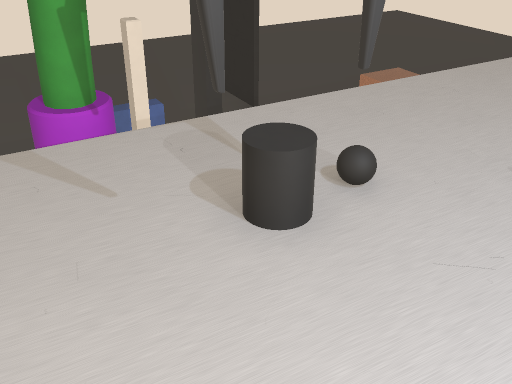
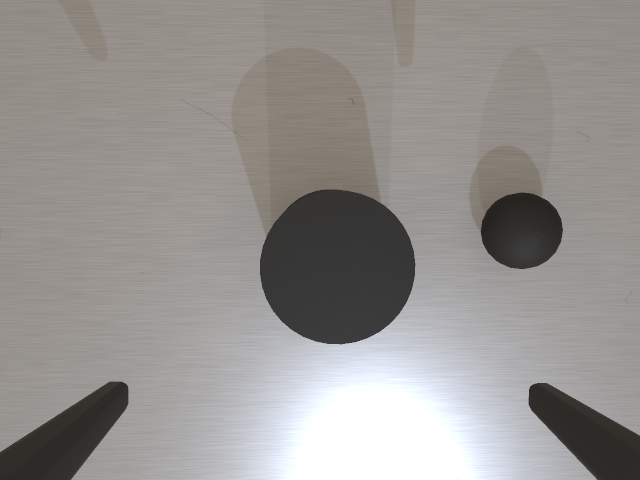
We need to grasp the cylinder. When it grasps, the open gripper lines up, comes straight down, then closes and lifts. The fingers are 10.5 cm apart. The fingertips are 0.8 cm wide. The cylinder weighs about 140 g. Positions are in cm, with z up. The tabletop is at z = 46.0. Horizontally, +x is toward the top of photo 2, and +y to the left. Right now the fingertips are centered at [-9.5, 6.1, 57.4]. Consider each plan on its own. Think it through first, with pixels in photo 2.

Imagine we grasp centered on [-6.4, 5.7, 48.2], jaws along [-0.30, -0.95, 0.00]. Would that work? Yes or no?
Open fingertips: [213, 205] and [444, 276]
Their height above the table: 2.2 cm
Way in: clear.
The fingers overlap it by 4.2 cm from their tips.
Width at the pads: 5.3 cm
Once gripped, the pads press on it about 5° from head-on.
Weight: about 140 g
Center of mass: [333, 256], 0.5 cm horizontally from the middle of where it's gripped
The pads can hold that.
Answer: Yes

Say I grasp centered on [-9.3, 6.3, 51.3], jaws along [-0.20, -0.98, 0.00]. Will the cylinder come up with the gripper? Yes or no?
Open fingertips: [181, 300] and [452, 352]
Their height above the table: 5.3 cm
Way in: clear.
The fingers overlap it by 1.0 cm from their tips.
They meet a corner or a slope.
That's too steep for friction to hold.
Answer: No

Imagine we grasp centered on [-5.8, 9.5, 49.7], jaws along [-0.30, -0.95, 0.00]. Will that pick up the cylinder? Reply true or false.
Open fingertips: [109, 191] and [361, 269]
Their height above the table: 3.7 cm
Way in: a finger hits the cylinder at [367, 288].
Answer: false

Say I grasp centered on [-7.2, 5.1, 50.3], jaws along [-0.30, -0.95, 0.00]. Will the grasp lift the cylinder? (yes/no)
Open fingertips: [219, 226] and [472, 304]
Their height above the table: 4.3 cm
Way in: clear.
The fingers overlap it by 2.1 cm from their tips.
Width at the pads: 5.5 cm
Once gripped, the pads press on it head-on.
Weight: about 140 g
Center of mass: [333, 256], 0.1 cm horizontally from the middle of where it's gripped
The pads can hold that.
Answer: yes

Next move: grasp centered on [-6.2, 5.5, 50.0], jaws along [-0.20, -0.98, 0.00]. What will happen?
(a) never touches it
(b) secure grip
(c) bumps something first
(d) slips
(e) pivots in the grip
Open fingertips: [207, 216] and [464, 267]
Their height above the table: 4.0 cm
Way in: clear.
The fingers overlap it by 2.4 cm from their tips.
Width at the pads: 5.3 cm
Once gripped, the pads press on it about 10° from head-on.
Weight: about 140 g
Center of mass: [333, 256], 0.7 cm horizontally from the middle of where it's gripped
The pads can hold that.
Answer: b

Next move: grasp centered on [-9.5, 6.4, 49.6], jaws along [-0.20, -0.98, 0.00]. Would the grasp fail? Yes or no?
Open fingertips: [189, 295] and [438, 343]
Their height above the table: 3.6 cm
Way in: clear.
The fingers overlap it by 2.8 cm from their tips.
They meet a corner or a slope.
That's too steep for friction to hold.
Answer: Yes
